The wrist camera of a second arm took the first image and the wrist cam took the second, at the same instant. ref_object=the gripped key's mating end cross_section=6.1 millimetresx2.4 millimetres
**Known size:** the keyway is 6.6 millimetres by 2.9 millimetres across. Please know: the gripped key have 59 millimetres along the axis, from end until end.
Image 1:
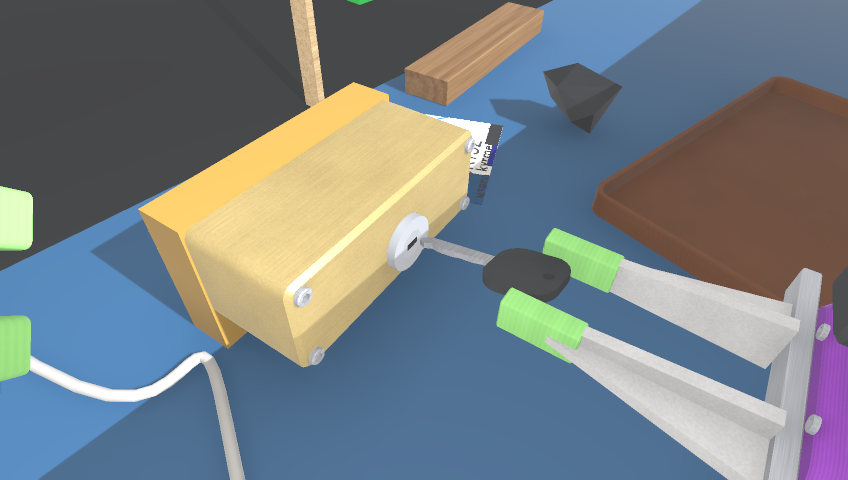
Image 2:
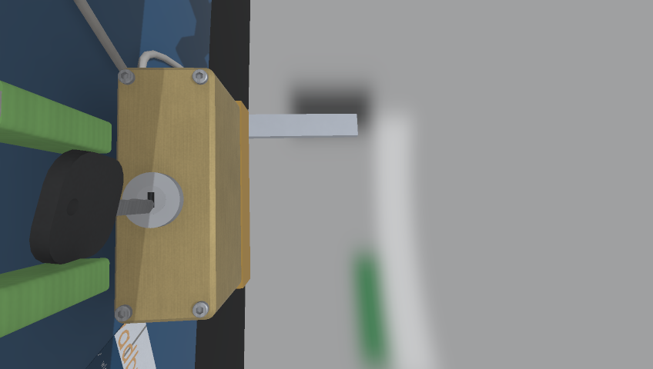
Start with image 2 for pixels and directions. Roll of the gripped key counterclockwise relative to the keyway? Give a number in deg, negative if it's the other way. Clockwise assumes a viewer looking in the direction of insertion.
-11
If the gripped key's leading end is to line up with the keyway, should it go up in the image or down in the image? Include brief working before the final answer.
Tip at (150, 205), keyway at (151, 199)
Gap along the axis ≈ 2.9 mm
Pushed straight in, it lands at (154, 205)
Its miss has a component of 5.2 px down in the image
Scale that way ≈ 2.36 px/mm
Offset = 5.2 / 2.36 = 2.2 mm
So: Up
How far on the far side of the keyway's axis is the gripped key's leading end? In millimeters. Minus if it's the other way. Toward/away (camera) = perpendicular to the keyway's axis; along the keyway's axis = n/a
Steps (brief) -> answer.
Image 2: tip at (150, 205), keyway at (151, 199)
Image 1: tip at (421, 240), keyway at (412, 243)
Let g be the gap along the axis, d the offset away from image 2's camera, and s the offset downward in image 2
s ≈ 2.2 mm
In image 2 it looks 0.1 mm out along the axis: 0.48 g + 0.87 d - 0.01 s = 0.1
In image 1 it looks 2.8 mm out along the axis: 0.91 g + 0.31 d + 0.27 s = 2.8
Solving: g = 2.9 mm, d = -1.5 mm
So: -1.5
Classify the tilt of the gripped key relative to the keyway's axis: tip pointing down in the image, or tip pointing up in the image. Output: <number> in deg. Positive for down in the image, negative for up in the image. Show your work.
Tip at (150, 205)
50 mm back along its center line: (73, 205)
If it were straight, that would be at (27, 209)
The difference has a component of 2.7 px up in the image
At about 4.24 px/mm, that's 2.7 / 4.24 = 0.6 mm
Its tail end leans asin(0.6 / 50) = 1° that way, so its tip points down in the image
So: 1
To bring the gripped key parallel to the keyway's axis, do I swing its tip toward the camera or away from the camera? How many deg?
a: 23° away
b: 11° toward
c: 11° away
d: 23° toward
b
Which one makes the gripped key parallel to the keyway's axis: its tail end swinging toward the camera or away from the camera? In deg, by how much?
11° away
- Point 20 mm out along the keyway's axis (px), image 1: (455, 264)
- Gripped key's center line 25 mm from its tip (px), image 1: (476, 258)
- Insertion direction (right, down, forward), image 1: [-0.84, -0.39, 0.38]
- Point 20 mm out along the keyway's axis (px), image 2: (118, 200)
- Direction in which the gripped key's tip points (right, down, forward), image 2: [-0.25, 0.07, 0.97]
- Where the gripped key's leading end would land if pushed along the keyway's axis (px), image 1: (415, 238)
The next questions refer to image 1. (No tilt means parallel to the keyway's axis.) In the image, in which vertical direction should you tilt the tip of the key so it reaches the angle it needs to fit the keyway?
Up
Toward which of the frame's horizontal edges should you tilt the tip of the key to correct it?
Toward the top edge
